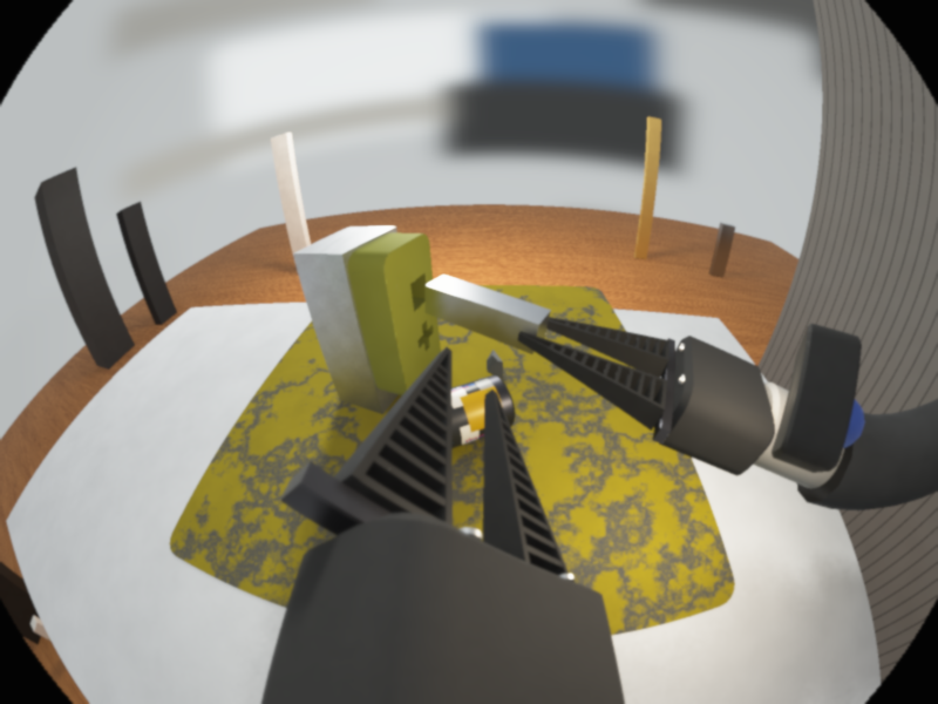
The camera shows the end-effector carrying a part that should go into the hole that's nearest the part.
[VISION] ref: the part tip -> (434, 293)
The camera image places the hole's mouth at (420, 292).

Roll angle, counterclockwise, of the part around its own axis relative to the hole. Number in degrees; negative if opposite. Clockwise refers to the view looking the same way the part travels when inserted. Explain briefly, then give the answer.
Across its leading end, its midline runs from (434, 306) to (434, 279)
Matched to the hole, that would run from (434, 306) to (434, 280)
So it's rolled about 1° clockwise
=> -1
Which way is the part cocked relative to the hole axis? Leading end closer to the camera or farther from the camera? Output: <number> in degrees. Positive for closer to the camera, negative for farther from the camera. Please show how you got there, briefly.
If it were straight, the part would be seen about 64° from end-on
It's seen about 58° from end-on
Its back end leans 64 - 58 = 6° closer to the camera, so its leading end points farther from the camera
=> -6
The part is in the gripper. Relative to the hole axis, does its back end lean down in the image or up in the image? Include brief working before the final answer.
Leading end at (434, 293)
50 mm back along its center line: (498, 316)
If it were straight, that would be at (504, 303)
The difference has a component of 13.7 px down in the image
At about 1.57 px/mm, that's 13.7 / 1.57 = 8.7 mm
Its back end leans asin(8.7 / 50) = 10° that way, so its leading end points up in the image
=> down
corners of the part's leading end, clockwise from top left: (424, 285), (443, 274), (442, 301), (425, 312)
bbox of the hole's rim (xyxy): [410, 272, 428, 312]
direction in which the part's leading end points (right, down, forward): [-0.85, -0.36, 0.38]
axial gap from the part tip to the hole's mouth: 12.3 mm
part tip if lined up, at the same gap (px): (435, 293)
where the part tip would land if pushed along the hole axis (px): (418, 291)
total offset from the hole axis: 2.1 mm
